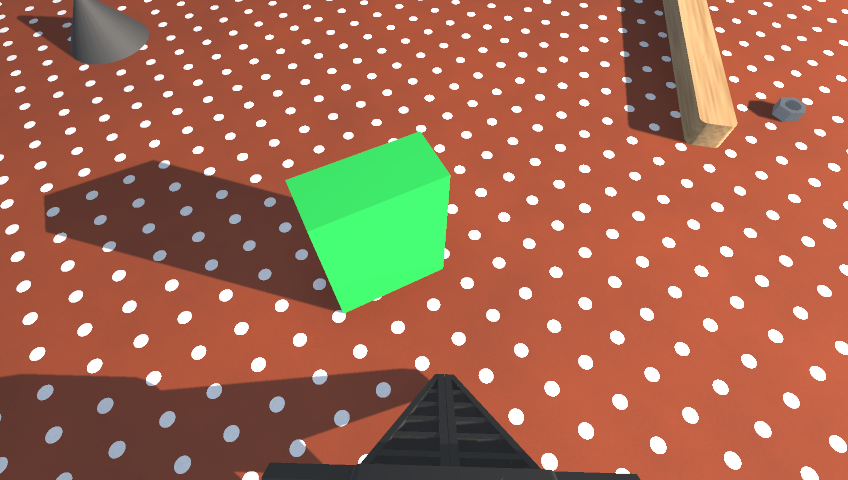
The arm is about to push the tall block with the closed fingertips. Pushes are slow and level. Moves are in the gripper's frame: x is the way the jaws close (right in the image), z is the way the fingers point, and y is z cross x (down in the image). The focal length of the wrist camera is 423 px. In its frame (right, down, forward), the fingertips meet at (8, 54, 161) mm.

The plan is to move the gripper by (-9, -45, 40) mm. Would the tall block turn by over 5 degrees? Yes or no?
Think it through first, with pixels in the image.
The push goes from (444, 383) to (425, 247).
In the image, it goes mostly up.
The center of mass is at (377, 232). Projected to the push's height, it's at (383, 265).
The push's line passes right of the center of mass.
Pushing up, right of the center of mass, turns it counterclockwise.
Answer: Yes

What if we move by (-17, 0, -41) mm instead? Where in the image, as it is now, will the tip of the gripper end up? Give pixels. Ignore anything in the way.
(389, 455)
